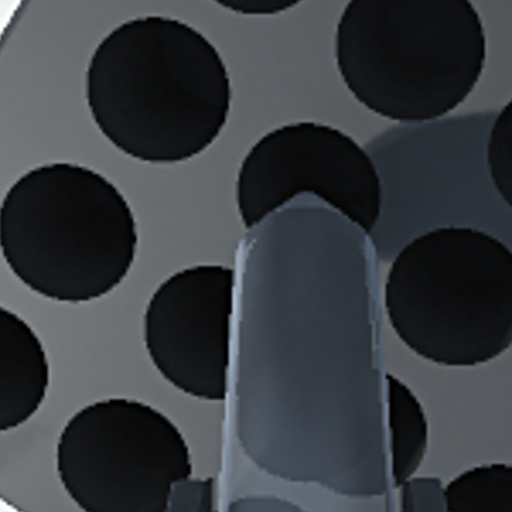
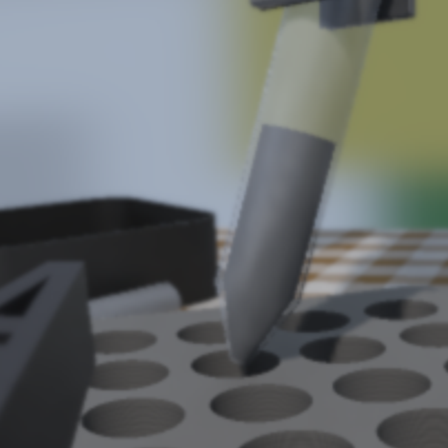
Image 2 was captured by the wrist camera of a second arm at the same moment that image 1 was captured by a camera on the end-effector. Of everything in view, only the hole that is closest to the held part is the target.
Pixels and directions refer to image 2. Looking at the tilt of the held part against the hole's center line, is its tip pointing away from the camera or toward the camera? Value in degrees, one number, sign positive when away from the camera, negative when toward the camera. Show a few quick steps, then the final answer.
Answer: If it were straight, the held part would be seen about 71° from end-on
It's seen about 68° from end-on
Its back end leans 71 - 68 = 3° toward the camera, so its tip points away from the camera
Final answer: 3
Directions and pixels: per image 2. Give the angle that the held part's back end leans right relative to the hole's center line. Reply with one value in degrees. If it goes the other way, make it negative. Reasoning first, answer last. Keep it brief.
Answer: Tip at (239, 360)
50 mm back along its center line: (297, 140)
If it were straight, that would be at (227, 132)
The difference has a component of 69.3 px right
At about 4.8 px/mm, that's 69.3 / 4.8 = 14.4 mm
Its back end leans asin(14.4 / 50) = 17° that way, so its tip points left
Final answer: 17
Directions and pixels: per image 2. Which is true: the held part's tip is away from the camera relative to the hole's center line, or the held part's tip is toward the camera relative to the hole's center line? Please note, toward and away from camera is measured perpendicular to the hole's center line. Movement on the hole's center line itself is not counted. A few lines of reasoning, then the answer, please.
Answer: Image 2: tip at (239, 360), hole at (235, 362)
Image 1: tip at (306, 206), hole at (308, 194)
Let g be the gap along the axis, d the offset away from image 2's camera, and s the offset to the right in image 2
s ≈ 0.9 mm
In image 2 it looks 0.4 mm out along the axis: 0.95 g + 0.33 d = 0.4
In image 1 it looks 1.5 mm out along the axis: 0.29 g - 0.94 d + 0.16 s = 1.5
Solving: g = 0.8 mm, d = -1.2 mm
Final answer: toward
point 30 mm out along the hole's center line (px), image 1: (266, 254)
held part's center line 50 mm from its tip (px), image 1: (307, 419)
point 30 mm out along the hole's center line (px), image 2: (227, 229)
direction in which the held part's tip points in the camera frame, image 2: [-0.25, 0.96, 0.10]
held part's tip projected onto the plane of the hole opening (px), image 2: (240, 364)
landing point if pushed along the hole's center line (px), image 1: (307, 205)
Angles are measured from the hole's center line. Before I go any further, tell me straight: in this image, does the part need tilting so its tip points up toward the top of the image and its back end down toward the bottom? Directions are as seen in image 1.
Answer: No
